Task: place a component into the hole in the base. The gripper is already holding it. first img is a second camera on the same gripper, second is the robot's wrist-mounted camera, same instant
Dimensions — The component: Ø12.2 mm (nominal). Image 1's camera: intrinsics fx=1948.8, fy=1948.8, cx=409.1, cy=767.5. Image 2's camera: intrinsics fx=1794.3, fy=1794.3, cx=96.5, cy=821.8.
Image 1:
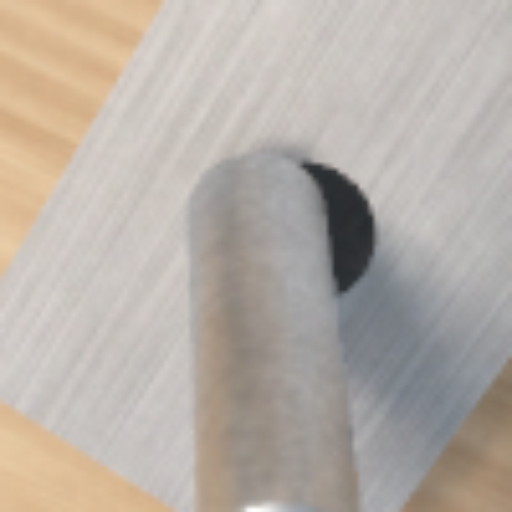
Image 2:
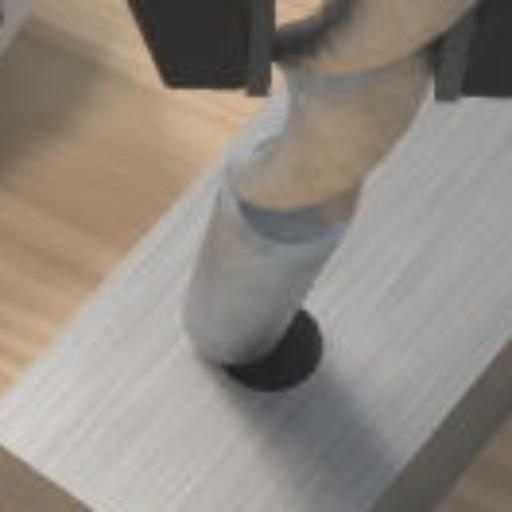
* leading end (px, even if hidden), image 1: [256, 208]
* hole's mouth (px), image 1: [307, 233]
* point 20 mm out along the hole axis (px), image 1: [295, 284]
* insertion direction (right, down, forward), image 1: [0.00, -0.45, 0.89]
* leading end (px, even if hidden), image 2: [234, 313]
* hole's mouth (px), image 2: [269, 344]
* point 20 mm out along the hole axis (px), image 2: [278, 240]
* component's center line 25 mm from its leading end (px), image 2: [259, 259]
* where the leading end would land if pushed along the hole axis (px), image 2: [233, 323]
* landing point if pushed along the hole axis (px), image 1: [257, 204]
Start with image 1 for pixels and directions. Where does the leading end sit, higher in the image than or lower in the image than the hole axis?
higher
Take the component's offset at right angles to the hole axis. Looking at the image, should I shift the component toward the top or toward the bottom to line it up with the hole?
Shift it toward the bottom of the image.
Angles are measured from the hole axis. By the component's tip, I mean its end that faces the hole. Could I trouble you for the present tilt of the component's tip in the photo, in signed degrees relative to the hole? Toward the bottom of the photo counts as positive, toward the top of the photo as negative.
-20°
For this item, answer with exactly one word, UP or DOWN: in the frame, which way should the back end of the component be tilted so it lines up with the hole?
UP
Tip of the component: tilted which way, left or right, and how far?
5° to the left
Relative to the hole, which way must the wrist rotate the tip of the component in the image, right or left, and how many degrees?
Right, 5 degrees
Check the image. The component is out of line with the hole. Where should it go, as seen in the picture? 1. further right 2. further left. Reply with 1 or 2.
1
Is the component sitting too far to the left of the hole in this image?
Yes
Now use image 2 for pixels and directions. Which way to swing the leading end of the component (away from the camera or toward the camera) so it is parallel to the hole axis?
toward
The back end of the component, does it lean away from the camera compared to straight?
No
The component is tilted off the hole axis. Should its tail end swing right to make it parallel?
no
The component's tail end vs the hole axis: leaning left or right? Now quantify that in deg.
right, 6 degrees
